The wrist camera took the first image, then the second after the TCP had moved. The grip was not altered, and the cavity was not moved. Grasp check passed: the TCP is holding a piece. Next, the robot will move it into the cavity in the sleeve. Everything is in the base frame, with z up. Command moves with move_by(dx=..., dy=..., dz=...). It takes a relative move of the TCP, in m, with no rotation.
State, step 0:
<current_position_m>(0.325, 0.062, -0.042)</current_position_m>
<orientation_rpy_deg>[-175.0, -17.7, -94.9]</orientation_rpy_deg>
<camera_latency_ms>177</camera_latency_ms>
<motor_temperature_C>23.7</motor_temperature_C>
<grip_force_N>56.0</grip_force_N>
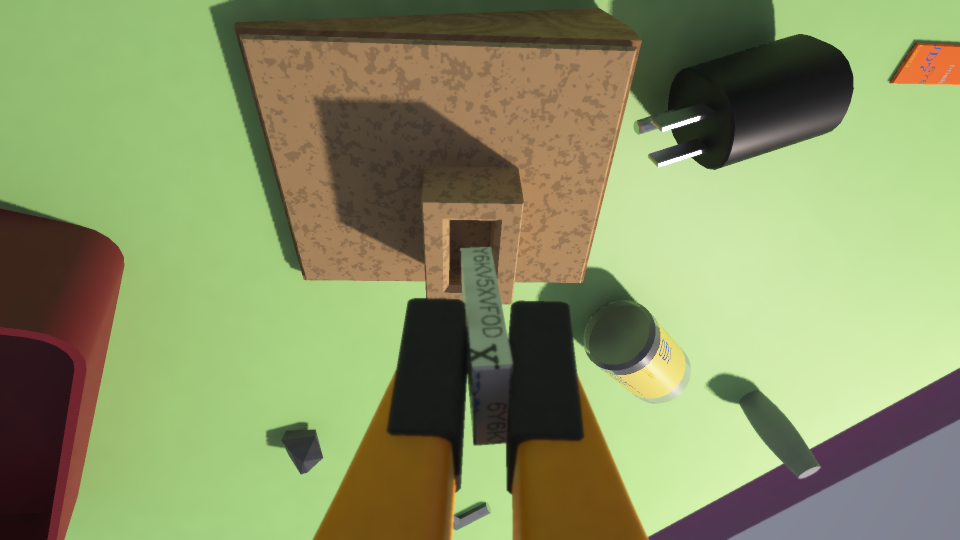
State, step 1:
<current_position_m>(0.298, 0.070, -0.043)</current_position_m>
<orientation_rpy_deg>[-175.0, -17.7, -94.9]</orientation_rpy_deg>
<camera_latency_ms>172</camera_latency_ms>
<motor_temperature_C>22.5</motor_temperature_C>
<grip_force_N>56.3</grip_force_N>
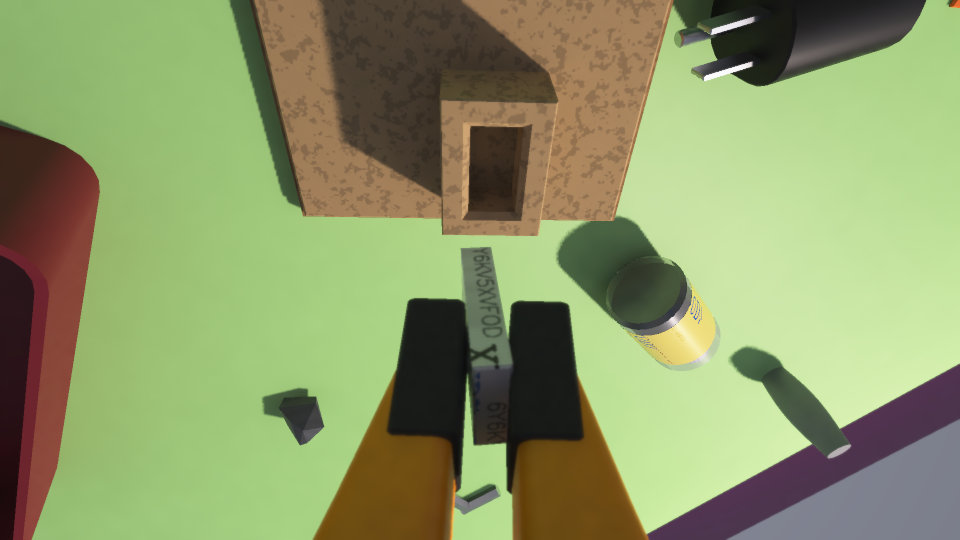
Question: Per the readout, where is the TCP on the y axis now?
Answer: 0.070 m
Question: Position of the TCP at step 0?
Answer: (0.325, 0.062, -0.042)
